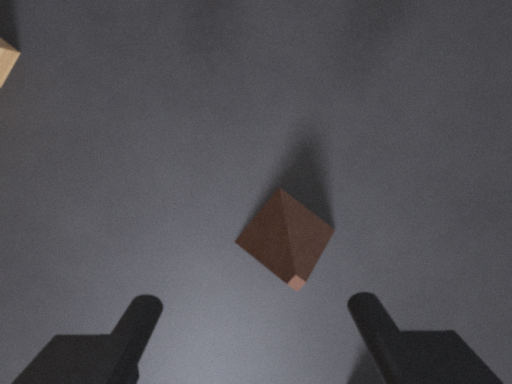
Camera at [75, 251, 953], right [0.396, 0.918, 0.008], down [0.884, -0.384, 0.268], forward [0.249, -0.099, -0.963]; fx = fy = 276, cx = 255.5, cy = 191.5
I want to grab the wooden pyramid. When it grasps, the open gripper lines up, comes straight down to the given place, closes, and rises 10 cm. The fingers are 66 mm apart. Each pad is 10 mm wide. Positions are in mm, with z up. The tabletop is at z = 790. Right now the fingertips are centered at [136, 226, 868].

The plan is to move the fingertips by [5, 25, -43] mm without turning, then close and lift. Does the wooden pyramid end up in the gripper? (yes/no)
no

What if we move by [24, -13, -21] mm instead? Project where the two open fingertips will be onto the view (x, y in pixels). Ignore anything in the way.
[176, 325] and [320, 324]

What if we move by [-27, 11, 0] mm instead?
[153, 229] and [351, 227]

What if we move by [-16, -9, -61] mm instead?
[170, 217] and [288, 215]

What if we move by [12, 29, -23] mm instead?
[251, 269] and [400, 267]

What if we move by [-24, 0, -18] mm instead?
[148, 228] and [313, 227]

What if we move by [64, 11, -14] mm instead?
[260, 383] and [402, 382]

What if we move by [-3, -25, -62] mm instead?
[157, 245] and [270, 244]
